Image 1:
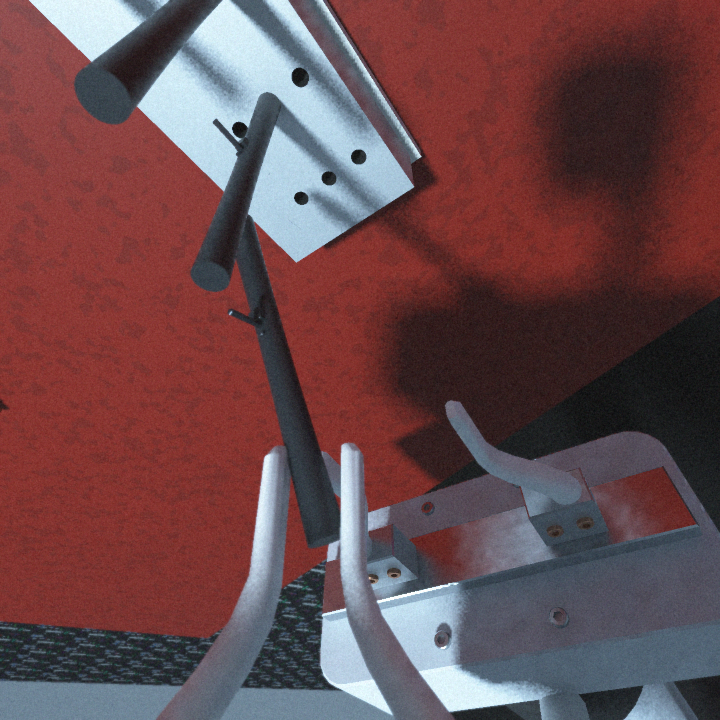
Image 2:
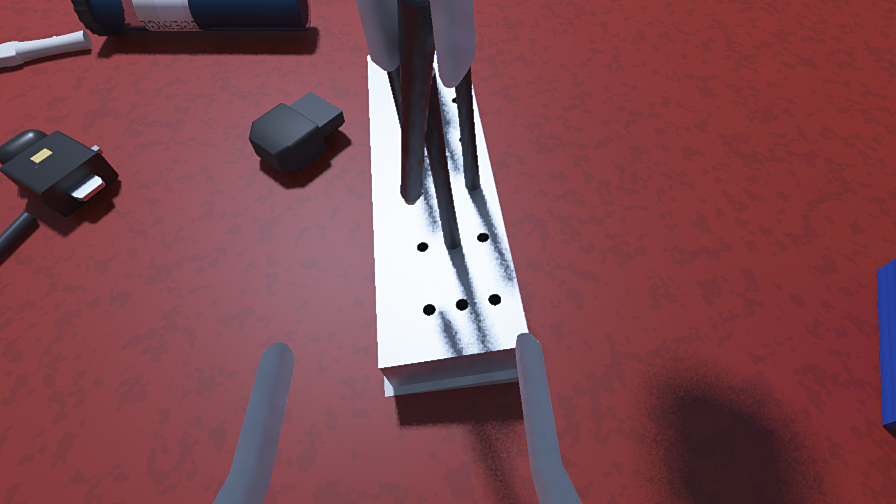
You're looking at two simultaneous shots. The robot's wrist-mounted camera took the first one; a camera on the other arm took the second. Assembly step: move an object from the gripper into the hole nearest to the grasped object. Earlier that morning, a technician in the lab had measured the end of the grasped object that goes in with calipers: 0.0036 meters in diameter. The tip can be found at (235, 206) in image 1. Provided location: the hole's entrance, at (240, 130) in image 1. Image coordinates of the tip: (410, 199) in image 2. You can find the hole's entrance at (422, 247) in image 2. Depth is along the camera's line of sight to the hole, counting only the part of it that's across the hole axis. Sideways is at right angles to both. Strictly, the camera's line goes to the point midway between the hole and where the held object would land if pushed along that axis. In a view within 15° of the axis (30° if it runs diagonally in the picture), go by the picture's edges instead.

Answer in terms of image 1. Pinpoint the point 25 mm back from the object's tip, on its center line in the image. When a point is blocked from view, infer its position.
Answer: (260, 295)
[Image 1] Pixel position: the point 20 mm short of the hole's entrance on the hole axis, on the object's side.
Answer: (224, 169)
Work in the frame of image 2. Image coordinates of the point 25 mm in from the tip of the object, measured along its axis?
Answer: (412, 156)
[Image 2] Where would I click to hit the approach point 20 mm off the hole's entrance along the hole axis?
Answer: (412, 209)
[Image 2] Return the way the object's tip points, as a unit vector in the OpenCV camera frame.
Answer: [-0.09, 0.26, 0.96]
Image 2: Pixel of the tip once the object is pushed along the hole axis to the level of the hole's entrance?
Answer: (427, 258)
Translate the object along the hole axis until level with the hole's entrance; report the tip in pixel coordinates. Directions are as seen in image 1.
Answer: (257, 143)
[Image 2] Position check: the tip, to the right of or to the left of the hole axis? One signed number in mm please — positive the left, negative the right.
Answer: -0.4
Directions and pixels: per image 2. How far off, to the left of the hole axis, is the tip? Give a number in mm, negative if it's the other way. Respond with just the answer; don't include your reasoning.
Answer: -0.4
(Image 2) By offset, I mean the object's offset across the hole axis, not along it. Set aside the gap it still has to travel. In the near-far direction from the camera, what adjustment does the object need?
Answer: Move it farther from the camera.
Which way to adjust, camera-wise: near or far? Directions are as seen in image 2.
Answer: Far.
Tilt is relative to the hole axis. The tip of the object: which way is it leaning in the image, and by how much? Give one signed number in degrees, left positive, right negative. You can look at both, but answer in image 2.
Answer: 6°
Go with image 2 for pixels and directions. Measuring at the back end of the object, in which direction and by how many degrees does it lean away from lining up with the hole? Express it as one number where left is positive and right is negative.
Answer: -6°
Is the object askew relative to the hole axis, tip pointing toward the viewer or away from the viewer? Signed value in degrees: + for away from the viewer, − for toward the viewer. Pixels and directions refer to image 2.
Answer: +20
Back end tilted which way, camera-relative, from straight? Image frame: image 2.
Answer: Toward the camera.
